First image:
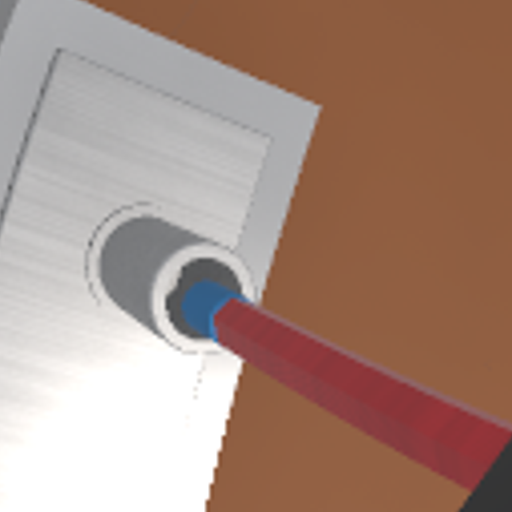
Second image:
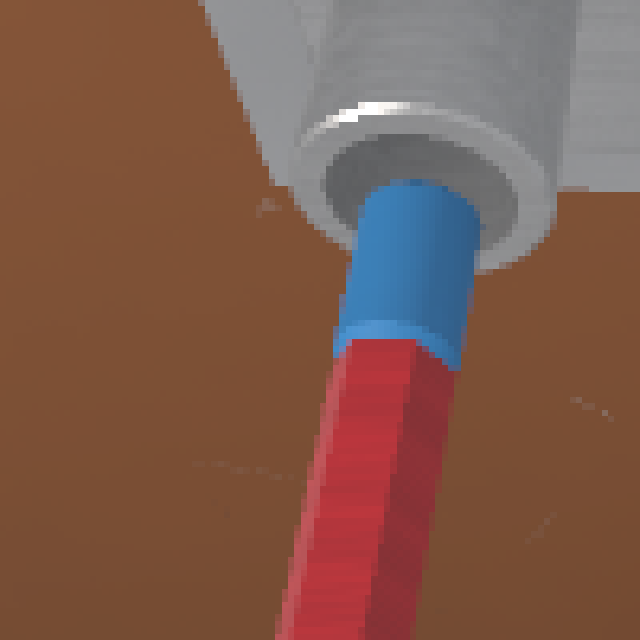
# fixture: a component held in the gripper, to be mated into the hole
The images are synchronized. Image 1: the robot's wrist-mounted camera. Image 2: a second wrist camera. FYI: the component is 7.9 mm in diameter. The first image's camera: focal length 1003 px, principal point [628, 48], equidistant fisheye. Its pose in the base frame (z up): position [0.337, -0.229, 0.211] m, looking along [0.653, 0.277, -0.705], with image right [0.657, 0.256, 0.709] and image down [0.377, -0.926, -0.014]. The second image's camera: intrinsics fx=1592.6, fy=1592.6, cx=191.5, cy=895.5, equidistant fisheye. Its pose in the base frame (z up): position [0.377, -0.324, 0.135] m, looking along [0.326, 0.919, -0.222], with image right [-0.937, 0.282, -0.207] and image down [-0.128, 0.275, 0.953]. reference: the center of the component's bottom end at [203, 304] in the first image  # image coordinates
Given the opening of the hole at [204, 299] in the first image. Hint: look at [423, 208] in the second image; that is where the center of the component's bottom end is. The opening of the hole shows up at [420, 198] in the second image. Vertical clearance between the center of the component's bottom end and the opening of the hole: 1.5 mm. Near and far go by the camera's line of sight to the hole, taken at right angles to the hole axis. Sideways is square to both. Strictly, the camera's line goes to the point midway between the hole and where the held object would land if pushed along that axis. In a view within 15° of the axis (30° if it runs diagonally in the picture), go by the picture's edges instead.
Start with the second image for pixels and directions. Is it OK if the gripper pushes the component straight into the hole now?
Yes. It's lined up and straight, so push it straight in.
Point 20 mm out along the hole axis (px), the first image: [257, 328]
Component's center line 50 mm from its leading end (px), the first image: [367, 395]
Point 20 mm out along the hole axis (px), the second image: [373, 448]
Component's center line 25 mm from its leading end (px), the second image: [362, 535]
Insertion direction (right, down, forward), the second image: [0.21, -0.95, 0.22]
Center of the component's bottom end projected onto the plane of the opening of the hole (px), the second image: [426, 192]
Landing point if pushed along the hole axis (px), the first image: [200, 302]
